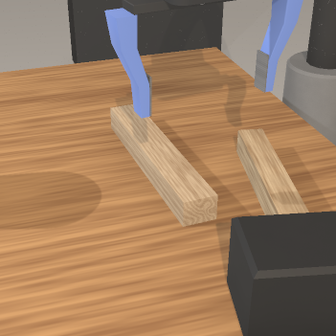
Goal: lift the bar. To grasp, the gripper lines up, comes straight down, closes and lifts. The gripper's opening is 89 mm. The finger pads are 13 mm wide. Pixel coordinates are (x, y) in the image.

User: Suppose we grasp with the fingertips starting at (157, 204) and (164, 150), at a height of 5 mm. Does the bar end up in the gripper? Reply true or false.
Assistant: false
